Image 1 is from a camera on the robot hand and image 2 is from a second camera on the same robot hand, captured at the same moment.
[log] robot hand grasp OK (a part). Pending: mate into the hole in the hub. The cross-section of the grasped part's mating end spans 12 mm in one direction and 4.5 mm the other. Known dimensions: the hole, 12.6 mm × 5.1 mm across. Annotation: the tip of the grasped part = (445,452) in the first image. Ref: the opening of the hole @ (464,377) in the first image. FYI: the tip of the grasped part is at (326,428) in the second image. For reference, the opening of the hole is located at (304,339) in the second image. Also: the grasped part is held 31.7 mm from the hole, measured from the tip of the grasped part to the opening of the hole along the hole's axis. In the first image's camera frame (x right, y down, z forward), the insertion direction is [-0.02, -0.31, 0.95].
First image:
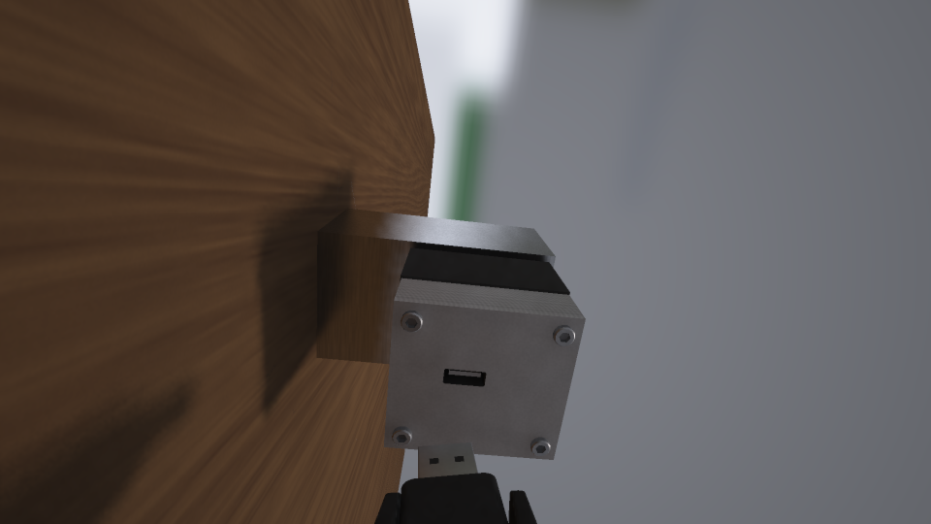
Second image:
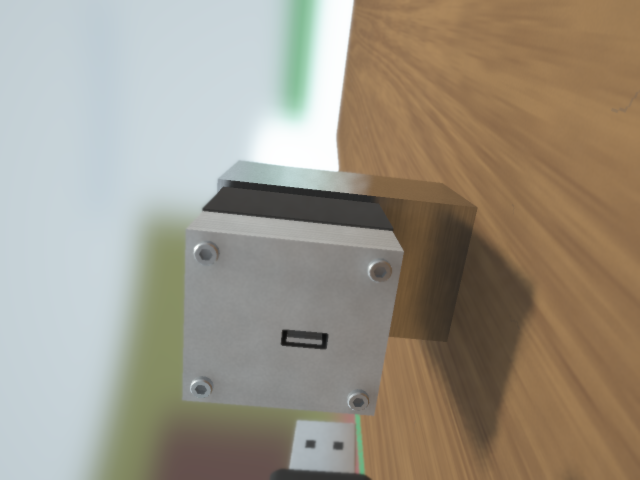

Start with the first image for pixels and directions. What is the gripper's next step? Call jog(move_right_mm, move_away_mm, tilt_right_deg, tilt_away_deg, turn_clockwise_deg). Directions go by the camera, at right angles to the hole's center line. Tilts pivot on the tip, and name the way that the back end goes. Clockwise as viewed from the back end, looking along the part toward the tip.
jog(5.1, 1.9, -5, 8, 6)
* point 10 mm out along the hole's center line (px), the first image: (465,398)
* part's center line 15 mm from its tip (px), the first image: (450,502)
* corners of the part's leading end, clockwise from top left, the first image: (417,445), (471,441), (471,459), (418,464)
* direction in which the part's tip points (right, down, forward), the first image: [-0.12, -0.17, 0.98]
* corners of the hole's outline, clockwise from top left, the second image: (282,329), (328,333), (326,349), (280,345)
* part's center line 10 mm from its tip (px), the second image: (322,473)
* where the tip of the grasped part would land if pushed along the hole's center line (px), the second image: (323,345)
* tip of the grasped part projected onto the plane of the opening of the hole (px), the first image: (447,372)
